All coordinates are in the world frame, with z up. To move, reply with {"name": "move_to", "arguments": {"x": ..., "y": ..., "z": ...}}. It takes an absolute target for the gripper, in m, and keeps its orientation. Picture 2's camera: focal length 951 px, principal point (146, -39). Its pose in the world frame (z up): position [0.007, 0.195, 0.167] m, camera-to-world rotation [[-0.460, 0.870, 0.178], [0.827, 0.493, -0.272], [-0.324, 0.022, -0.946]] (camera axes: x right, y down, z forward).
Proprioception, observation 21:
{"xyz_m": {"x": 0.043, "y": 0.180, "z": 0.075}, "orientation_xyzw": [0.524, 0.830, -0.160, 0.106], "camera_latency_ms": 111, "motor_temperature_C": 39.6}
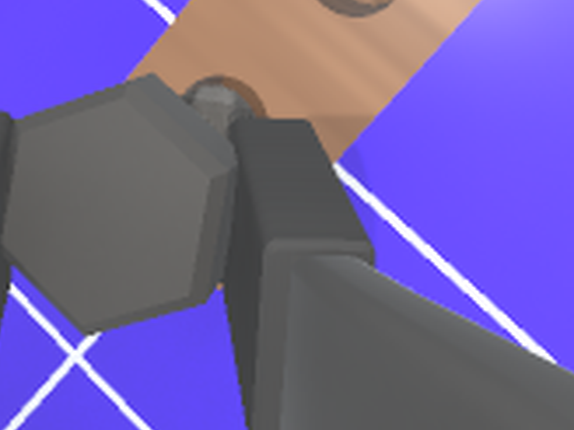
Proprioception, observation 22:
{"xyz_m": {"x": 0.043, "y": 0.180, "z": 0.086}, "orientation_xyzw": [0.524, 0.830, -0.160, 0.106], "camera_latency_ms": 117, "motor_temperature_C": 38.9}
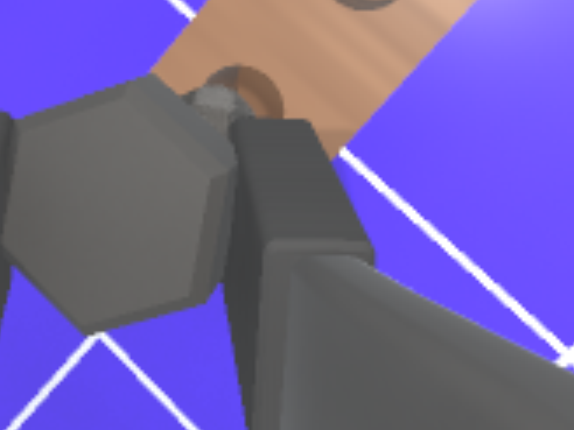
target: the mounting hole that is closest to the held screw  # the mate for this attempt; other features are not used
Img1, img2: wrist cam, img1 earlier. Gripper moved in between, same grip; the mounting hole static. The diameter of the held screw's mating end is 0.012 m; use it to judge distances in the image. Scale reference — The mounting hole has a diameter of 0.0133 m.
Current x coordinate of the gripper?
0.043 m

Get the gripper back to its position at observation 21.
{"name": "move_to", "arguments": {"x": 0.043, "y": 0.180, "z": 0.075}}
